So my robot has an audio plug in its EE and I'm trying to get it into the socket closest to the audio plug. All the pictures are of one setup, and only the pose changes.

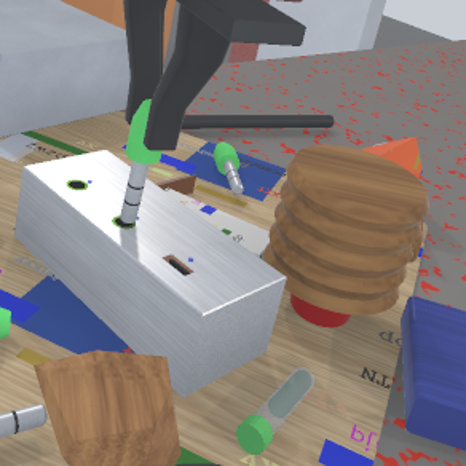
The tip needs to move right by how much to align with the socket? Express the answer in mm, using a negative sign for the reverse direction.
-1.2
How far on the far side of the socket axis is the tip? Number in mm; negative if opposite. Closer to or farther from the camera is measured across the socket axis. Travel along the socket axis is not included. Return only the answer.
0.8

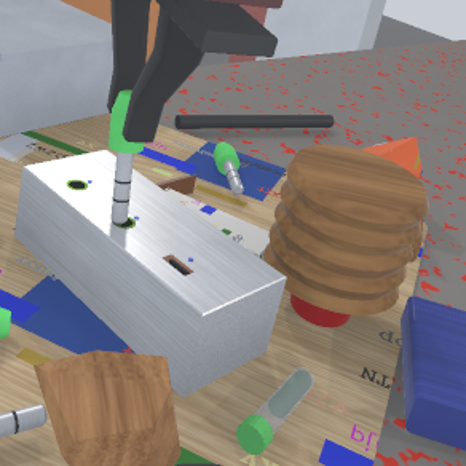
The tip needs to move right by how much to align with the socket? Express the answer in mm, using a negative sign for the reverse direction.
2.0
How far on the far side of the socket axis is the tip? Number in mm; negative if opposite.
-0.9

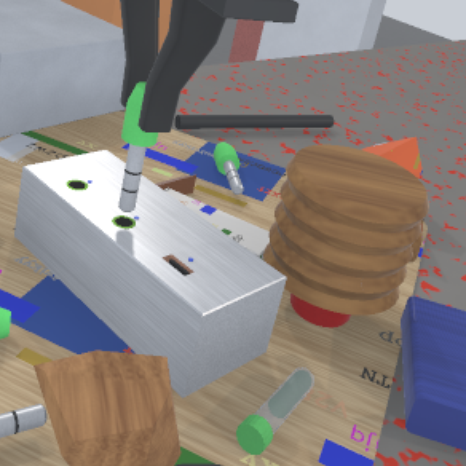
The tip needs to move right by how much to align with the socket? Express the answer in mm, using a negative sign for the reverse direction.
0.0
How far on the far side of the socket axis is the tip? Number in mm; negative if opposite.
0.0

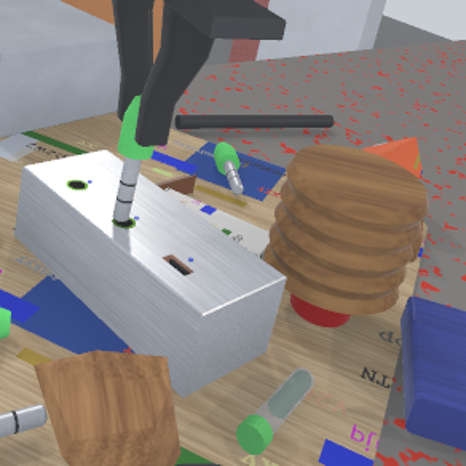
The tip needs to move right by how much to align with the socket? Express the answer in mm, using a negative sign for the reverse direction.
1.6
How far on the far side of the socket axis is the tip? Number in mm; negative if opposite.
1.6

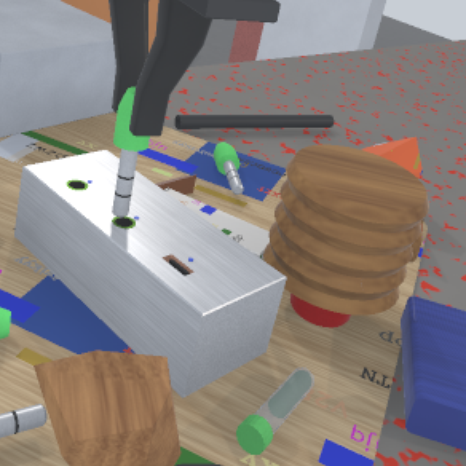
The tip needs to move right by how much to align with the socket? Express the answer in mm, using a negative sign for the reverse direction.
2.0
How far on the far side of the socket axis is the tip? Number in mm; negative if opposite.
1.6

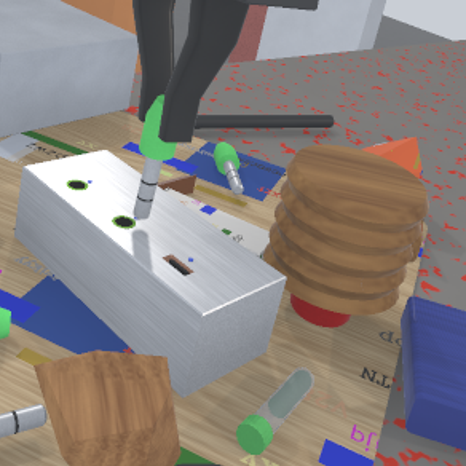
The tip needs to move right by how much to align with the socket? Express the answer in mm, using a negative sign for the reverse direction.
-5.9
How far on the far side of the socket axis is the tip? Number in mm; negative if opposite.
-0.1

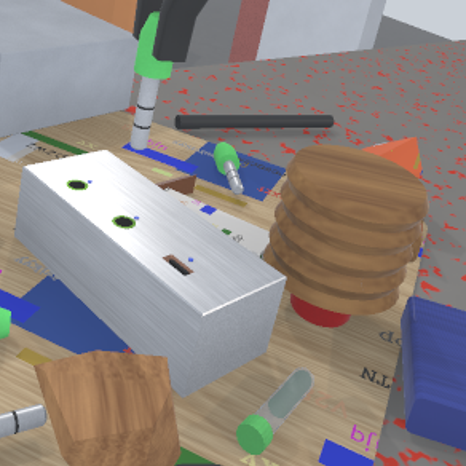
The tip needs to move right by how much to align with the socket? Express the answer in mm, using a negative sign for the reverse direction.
-0.1
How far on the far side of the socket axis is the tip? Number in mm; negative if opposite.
0.0
